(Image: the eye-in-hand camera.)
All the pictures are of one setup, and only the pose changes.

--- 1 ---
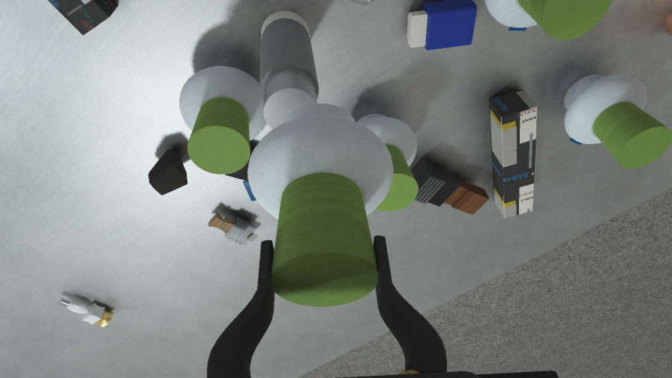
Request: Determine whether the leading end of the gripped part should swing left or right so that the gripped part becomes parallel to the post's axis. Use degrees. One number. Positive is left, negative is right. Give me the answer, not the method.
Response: +4
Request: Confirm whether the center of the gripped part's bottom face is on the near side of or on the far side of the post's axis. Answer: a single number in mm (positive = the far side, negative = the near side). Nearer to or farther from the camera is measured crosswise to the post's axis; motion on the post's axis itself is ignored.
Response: -3.4
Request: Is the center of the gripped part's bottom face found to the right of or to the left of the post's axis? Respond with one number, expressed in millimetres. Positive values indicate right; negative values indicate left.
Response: +11.3

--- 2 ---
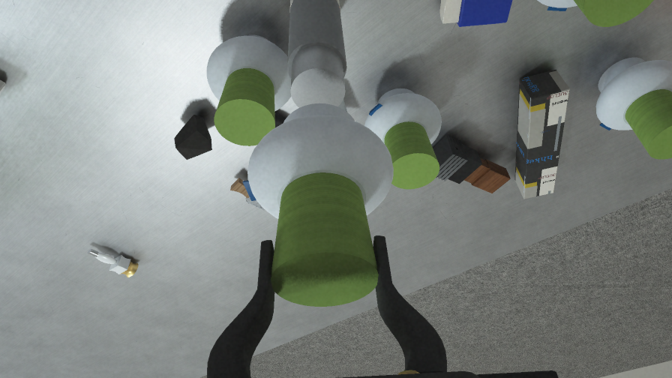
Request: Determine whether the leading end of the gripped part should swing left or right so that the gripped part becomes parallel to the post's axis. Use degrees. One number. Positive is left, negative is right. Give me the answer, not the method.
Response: 0
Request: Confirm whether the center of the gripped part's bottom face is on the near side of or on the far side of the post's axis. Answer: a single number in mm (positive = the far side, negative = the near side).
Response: 0.0
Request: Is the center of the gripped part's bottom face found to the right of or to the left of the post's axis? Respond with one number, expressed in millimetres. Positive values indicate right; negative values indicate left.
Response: 0.0

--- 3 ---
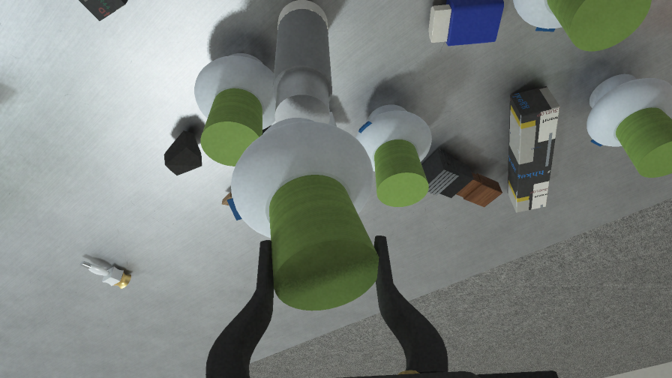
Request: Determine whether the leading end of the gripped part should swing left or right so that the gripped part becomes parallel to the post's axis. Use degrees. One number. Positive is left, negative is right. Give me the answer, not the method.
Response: -9
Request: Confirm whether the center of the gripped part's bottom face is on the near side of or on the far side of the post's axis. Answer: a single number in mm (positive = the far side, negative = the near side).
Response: +0.4
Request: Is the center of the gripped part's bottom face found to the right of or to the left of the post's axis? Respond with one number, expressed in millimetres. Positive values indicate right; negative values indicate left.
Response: -3.3

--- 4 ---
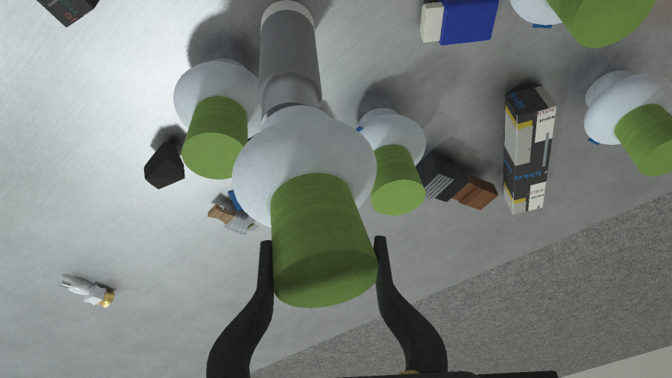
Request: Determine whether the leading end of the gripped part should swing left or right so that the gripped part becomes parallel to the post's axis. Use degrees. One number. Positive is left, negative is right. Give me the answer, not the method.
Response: -6
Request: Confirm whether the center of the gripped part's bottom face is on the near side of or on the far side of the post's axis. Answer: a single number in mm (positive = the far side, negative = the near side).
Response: -0.3
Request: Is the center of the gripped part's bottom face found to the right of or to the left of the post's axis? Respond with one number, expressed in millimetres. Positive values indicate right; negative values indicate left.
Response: +2.3

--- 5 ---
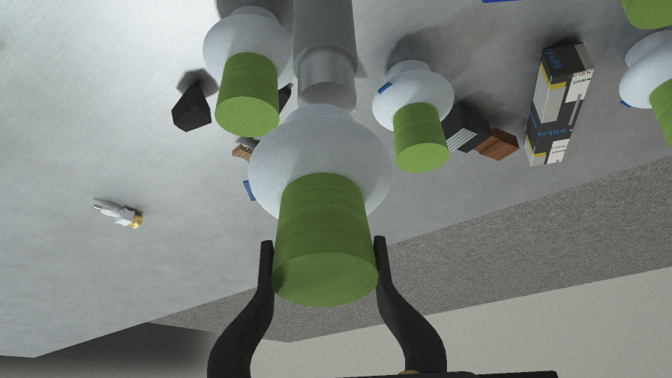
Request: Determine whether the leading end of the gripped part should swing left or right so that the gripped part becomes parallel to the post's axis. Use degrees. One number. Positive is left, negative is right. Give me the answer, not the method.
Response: 0
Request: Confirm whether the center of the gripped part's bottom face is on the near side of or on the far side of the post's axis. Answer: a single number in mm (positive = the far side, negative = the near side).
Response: +2.2
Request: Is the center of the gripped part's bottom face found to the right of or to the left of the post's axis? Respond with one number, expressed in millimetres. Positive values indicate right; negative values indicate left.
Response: -3.6

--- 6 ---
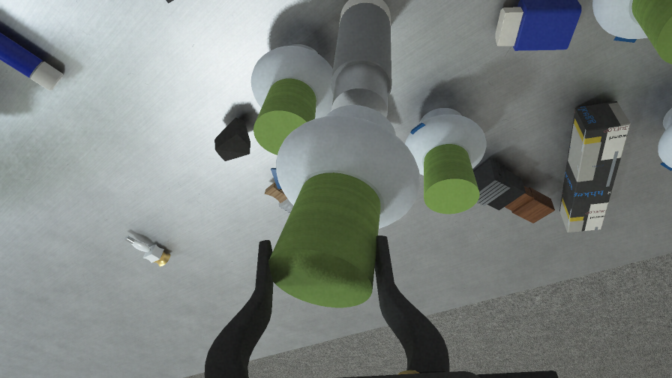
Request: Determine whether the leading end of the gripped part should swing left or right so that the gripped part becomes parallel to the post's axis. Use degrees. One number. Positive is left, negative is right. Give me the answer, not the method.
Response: +8
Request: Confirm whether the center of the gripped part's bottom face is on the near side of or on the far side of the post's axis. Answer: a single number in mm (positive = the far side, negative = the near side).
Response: -2.7
